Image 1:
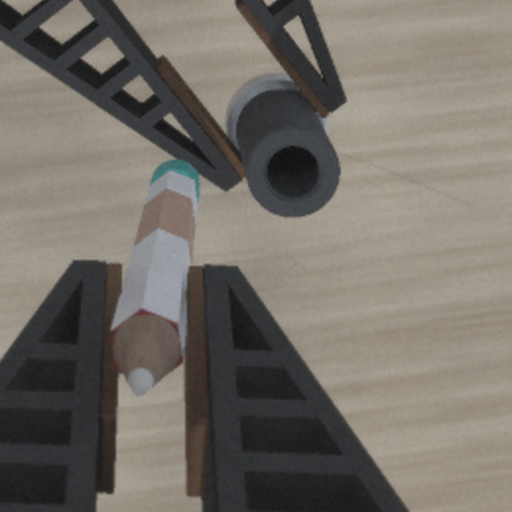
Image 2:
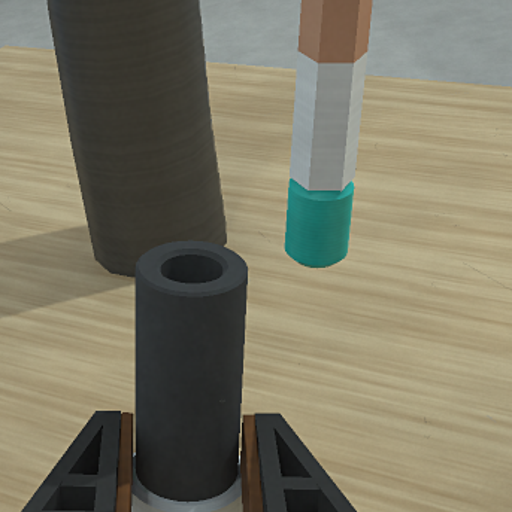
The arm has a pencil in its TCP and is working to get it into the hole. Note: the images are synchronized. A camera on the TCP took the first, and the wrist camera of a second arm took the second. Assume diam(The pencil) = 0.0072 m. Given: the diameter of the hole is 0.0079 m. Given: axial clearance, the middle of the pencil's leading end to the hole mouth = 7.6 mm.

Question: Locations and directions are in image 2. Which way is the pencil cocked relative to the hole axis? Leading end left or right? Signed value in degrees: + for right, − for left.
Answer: 0
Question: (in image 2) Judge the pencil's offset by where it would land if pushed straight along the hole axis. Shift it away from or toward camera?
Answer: Away
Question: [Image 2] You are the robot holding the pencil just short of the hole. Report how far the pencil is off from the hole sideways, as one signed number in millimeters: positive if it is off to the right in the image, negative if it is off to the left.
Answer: +14.7 mm
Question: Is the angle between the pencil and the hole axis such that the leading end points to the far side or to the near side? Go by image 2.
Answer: far side
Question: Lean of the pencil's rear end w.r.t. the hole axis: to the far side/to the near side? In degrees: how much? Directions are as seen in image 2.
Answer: near side, 4°
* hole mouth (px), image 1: [293, 172]
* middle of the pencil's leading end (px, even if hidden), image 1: [175, 182]
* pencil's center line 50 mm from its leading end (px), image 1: [163, 254]
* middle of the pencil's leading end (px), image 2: [315, 255]
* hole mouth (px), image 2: [191, 265]
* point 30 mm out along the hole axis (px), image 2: [197, 36]
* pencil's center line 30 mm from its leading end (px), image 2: [336, 8]
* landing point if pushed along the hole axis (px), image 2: [310, 312]
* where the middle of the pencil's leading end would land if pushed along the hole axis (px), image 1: [175, 171]
